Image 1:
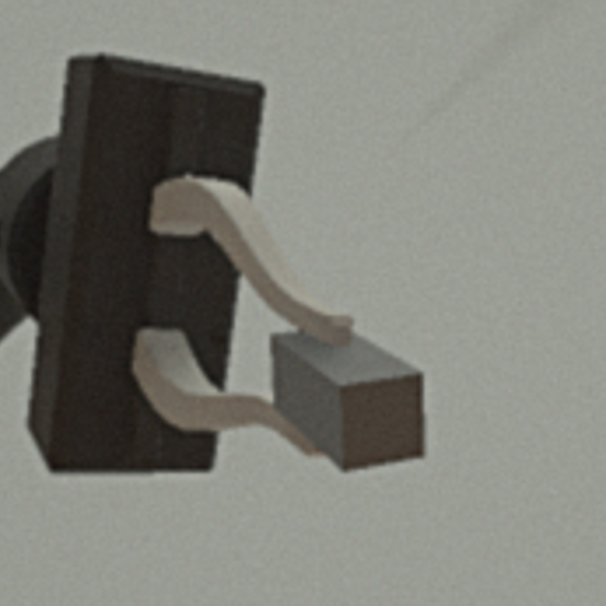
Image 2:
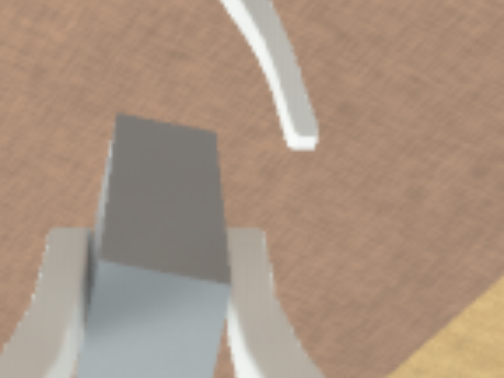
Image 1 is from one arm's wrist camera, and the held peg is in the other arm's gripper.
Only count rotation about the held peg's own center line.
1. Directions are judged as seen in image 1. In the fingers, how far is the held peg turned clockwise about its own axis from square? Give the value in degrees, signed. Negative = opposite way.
-11
